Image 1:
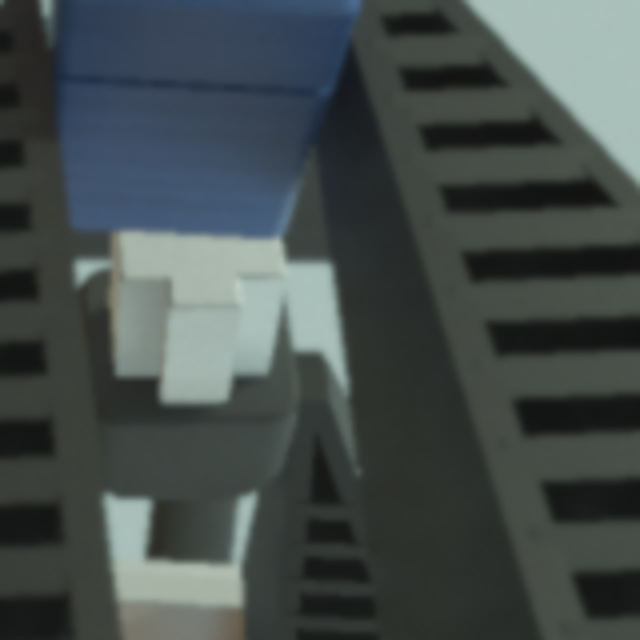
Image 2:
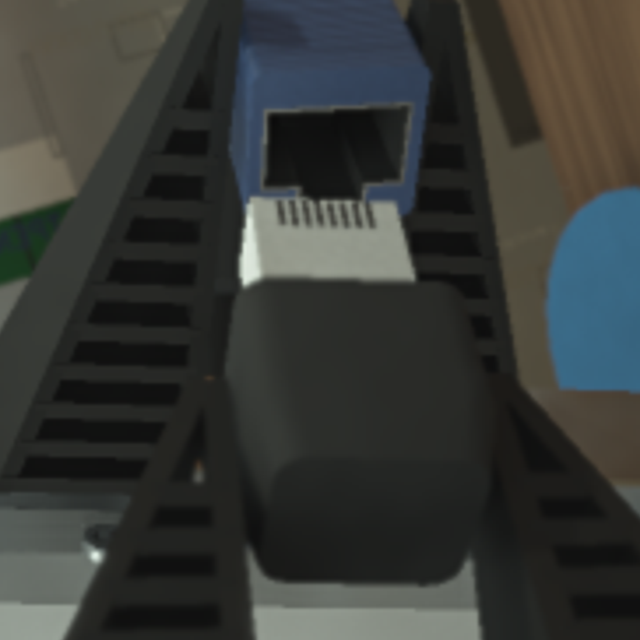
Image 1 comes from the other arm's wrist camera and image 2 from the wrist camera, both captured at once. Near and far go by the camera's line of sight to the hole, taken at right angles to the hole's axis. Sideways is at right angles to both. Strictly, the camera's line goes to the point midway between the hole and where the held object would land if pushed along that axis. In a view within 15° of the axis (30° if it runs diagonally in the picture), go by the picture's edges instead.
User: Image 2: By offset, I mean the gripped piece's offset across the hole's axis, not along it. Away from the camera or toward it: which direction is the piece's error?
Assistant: Toward the camera.
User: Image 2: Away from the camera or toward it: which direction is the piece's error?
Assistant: Toward the camera.
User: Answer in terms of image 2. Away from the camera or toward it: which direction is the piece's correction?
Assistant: Away from the camera.
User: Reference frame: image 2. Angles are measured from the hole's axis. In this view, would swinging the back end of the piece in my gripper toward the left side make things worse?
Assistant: Yes
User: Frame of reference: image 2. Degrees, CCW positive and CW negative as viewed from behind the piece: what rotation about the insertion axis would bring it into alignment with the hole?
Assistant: 4°
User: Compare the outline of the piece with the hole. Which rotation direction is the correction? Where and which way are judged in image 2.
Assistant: Counterclockwise
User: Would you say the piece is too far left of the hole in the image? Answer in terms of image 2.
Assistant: Yes
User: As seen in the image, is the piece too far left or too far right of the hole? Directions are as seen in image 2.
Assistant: Too far left
